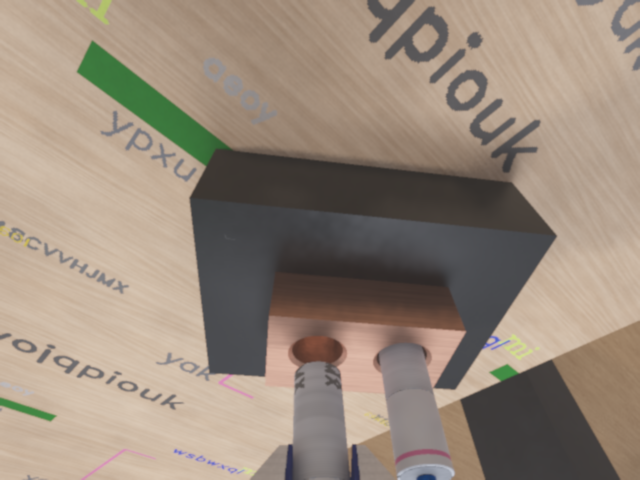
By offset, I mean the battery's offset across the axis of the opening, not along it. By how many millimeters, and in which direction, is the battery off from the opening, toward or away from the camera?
1.0 mm away from the camera

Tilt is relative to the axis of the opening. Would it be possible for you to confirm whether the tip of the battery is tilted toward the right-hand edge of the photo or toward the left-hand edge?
It is tilted toward the left-hand edge.

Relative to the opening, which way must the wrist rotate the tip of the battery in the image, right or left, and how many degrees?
Right, 2.1 degrees
